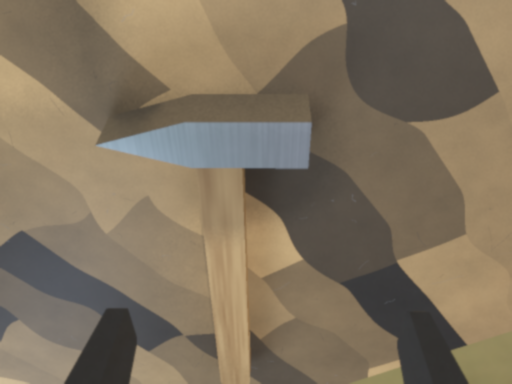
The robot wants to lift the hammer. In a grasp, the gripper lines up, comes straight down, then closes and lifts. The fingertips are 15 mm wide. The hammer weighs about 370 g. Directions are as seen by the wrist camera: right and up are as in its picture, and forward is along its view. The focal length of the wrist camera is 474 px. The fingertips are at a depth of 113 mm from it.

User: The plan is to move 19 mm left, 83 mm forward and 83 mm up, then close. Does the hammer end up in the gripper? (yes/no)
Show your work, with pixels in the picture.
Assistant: Open fingertips: (139, 68) and (294, 68)
Their height above the table: 10 mm
Way in: clear.
Between the pads: nothing. They close 10 mm to the side of it.
Answer: no
